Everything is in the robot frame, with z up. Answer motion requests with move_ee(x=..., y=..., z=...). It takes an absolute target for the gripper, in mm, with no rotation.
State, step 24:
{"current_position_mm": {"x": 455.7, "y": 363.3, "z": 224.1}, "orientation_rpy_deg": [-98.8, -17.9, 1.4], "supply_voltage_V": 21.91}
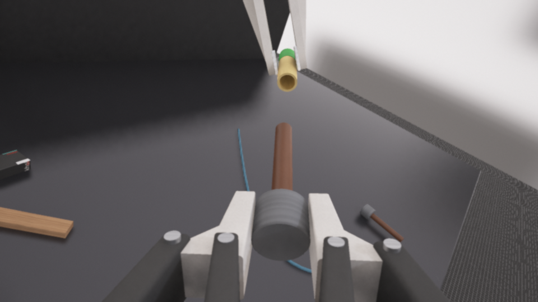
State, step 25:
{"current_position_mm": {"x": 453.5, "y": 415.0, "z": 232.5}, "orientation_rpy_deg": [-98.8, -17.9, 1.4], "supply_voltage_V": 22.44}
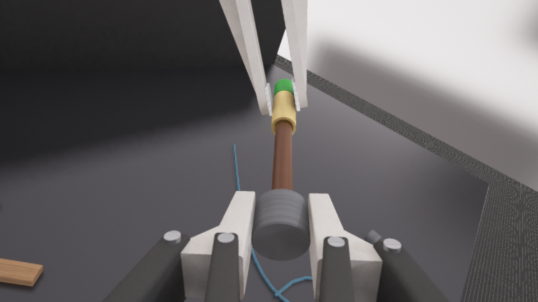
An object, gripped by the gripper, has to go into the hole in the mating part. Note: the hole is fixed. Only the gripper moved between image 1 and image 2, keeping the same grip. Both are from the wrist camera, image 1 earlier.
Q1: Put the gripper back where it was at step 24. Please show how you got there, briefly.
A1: Now at {"x": 453.5, "y": 415.0, "z": 232.5}
Move by {"x": 2.2, "y": -51.7, "z": -8.4}
x: 453.5 + 2.2 = 455.7
y: 415.0 - 51.7 = 363.3
z: 232.5 - 8.4 = 224.1
Answer: move_ee(x=455.7, y=363.3, z=224.1)

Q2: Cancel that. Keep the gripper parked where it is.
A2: move_ee(x=453.5, y=415.0, z=232.5)
